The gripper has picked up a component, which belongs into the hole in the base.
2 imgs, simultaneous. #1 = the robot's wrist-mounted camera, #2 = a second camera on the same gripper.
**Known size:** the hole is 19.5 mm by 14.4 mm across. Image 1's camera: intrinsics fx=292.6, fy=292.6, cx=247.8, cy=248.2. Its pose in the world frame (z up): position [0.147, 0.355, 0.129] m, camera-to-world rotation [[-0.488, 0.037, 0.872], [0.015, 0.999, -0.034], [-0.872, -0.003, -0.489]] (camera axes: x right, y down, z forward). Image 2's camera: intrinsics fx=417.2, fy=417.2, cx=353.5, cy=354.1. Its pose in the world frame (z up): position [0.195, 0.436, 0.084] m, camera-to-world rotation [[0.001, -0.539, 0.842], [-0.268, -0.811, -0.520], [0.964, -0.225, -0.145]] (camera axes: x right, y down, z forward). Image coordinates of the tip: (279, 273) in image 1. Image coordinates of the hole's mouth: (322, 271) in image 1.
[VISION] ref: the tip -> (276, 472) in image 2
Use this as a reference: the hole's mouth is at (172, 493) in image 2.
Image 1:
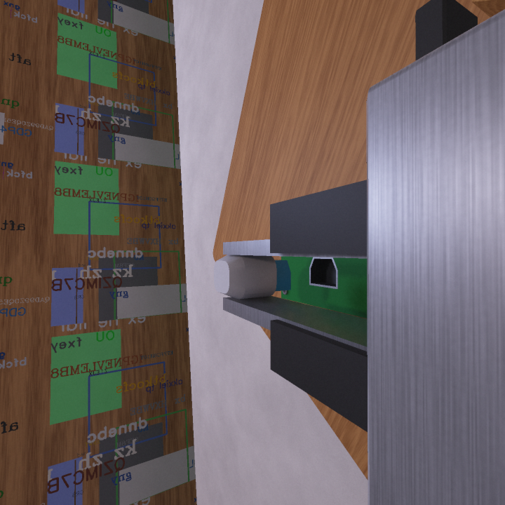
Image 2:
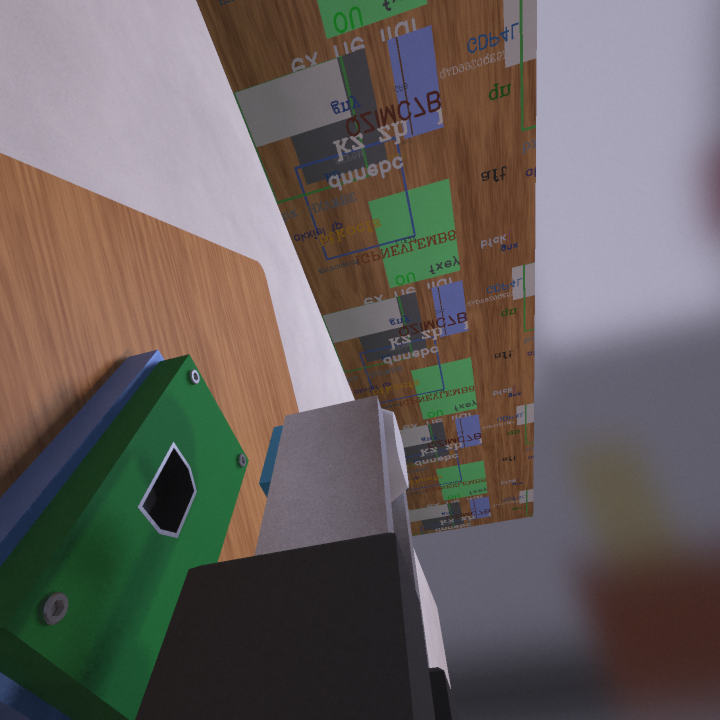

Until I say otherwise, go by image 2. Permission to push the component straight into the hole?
Yes. It's lined up and straight, so slide it straight in.
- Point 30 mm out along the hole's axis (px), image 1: (277, 273)
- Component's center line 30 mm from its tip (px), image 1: (224, 276)
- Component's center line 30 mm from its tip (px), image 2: (393, 450)
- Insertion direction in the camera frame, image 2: [-0.96, 0.22, 0.15]
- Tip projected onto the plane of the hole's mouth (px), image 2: (172, 493)
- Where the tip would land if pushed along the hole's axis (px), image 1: (322, 271)
